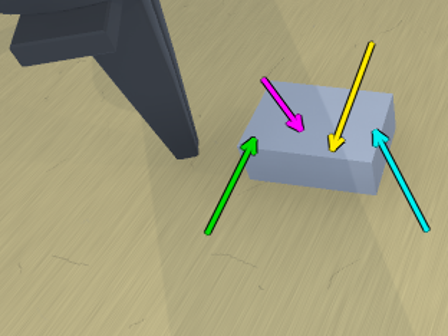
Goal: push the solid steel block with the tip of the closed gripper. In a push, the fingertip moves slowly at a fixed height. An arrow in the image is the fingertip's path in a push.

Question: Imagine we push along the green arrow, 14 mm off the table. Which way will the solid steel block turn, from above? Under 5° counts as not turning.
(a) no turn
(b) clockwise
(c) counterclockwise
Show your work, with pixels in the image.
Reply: The push goes from [207, 232] to [253, 140].
In the image, it goes mostly up.
The center of mass is at [322, 136]. Projected to the push's height, it's at [319, 126].
The push's line passes left of the center of mass.
Pushing up, left of the center of mass, turns it clockwise.
Answer: b
